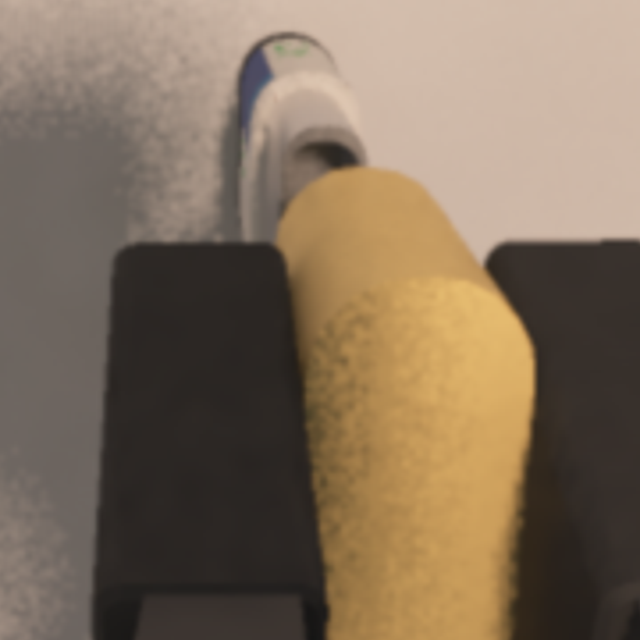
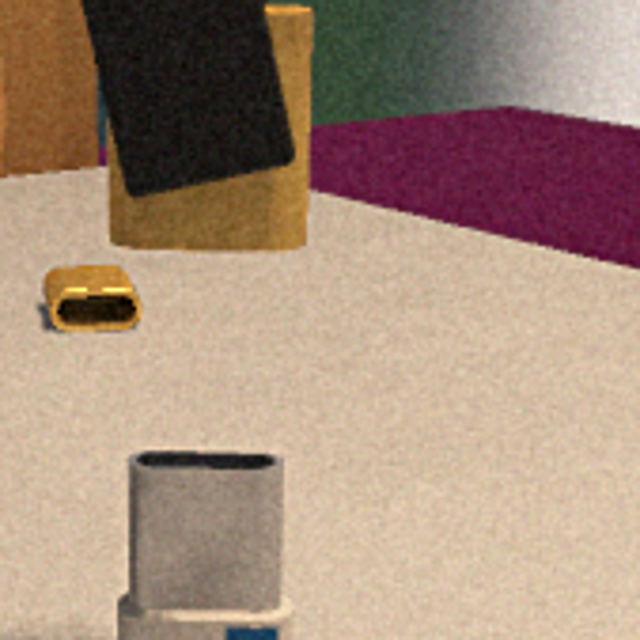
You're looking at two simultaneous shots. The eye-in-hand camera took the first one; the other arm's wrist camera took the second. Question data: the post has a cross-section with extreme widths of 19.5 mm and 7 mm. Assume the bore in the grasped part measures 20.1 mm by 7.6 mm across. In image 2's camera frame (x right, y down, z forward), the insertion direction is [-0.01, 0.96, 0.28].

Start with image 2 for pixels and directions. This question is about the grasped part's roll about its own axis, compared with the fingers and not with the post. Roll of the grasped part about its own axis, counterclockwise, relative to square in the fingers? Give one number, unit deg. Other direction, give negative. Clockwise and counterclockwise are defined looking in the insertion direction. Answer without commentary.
0.0
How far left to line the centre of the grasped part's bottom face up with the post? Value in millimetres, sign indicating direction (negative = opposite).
0
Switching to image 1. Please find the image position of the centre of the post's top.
(321, 246)
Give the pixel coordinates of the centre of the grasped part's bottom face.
(357, 346)
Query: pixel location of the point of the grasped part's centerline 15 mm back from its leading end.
(384, 422)
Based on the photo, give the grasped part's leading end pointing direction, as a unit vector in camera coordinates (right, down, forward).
[0.02, -0.37, 0.93]
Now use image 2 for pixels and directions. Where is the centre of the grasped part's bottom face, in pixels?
(207, 241)
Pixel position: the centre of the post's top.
(206, 460)
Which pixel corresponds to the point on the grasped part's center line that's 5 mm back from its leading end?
(208, 200)
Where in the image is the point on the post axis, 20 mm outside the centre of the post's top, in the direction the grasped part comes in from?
(207, 303)
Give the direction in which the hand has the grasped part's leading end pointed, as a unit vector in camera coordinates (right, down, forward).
[-0.01, 0.96, 0.28]
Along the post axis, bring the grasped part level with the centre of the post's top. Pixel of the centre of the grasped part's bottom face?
(206, 460)
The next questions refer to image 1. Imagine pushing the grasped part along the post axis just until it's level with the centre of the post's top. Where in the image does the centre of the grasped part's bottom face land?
(323, 246)
